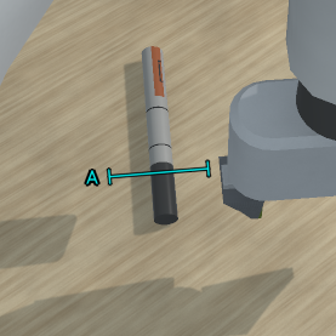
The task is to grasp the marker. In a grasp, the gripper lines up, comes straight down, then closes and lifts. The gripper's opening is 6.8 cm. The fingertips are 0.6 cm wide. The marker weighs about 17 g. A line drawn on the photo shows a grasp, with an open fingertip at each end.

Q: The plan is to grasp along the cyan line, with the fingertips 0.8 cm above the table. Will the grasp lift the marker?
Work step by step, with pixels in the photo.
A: Open fingertips: (109, 176) and (208, 168)
Way in: clear.
The fingers overlap it by 0.8 cm from their tips.
Width at the pads: 1.5 cm
Once gripped, the pads press on it about 5° from head-on.
Weight: about 17 g
Center of mass: (158, 131), 3.3 cm horizontally from the middle of where it's gripped
The pads can hold that.
Answer: Yes
